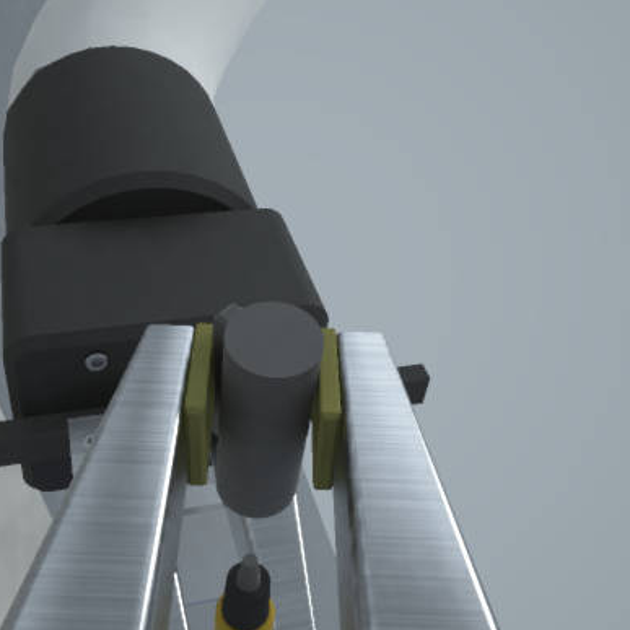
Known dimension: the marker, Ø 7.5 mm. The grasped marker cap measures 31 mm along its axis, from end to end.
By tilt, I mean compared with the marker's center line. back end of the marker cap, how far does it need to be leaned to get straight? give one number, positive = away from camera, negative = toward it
+8°
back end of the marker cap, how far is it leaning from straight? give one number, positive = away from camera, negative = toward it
-8°
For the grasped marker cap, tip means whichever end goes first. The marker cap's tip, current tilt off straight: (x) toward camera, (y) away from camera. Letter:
y
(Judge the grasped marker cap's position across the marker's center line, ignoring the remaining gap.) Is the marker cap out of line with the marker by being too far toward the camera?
No
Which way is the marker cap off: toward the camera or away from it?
Away from the camera, 4 mm.
